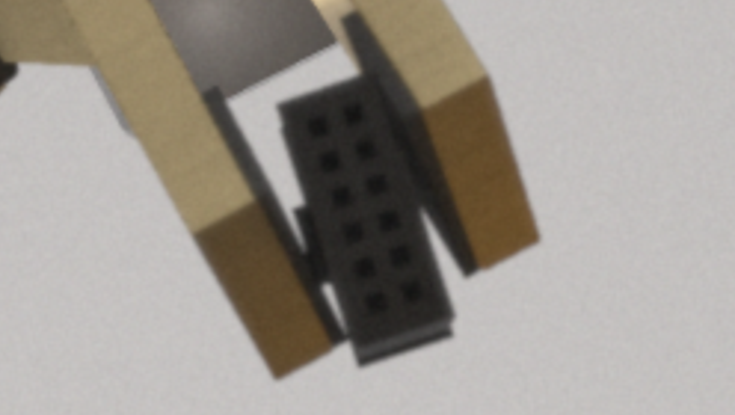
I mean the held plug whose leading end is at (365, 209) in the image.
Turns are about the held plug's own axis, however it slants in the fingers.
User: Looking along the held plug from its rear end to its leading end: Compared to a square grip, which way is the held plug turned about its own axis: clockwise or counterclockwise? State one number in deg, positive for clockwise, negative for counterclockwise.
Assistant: -9
